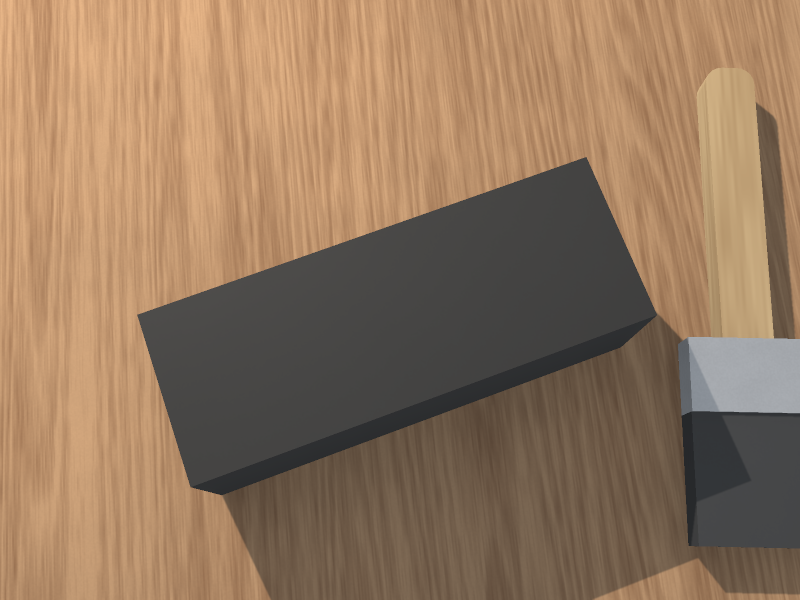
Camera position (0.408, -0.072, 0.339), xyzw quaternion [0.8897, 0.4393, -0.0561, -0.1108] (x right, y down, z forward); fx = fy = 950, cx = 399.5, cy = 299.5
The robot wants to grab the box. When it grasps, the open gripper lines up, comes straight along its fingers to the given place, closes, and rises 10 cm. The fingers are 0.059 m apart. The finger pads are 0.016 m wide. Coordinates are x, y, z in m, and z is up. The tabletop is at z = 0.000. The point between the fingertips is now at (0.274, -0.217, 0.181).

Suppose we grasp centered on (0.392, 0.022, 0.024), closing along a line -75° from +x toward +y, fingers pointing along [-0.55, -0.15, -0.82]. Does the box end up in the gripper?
No.
